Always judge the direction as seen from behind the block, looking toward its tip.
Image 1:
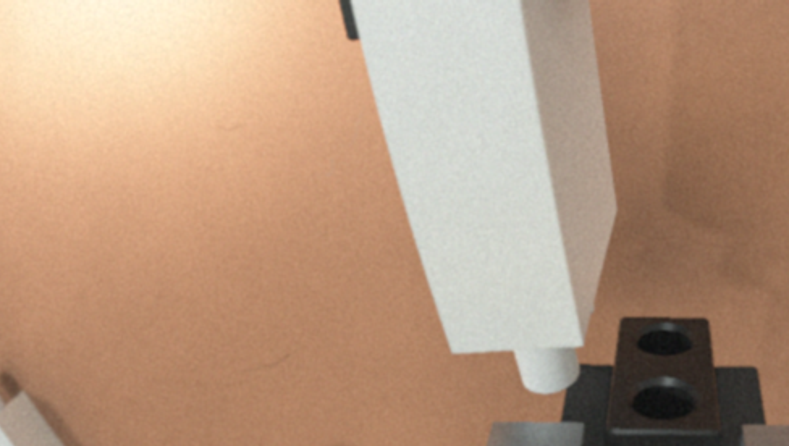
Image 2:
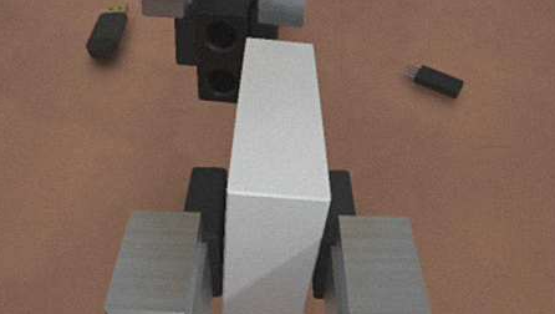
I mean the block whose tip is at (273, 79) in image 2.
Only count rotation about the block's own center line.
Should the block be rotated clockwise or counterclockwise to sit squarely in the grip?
Counterclockwise

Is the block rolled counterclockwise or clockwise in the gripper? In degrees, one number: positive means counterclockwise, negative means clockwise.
-4.4
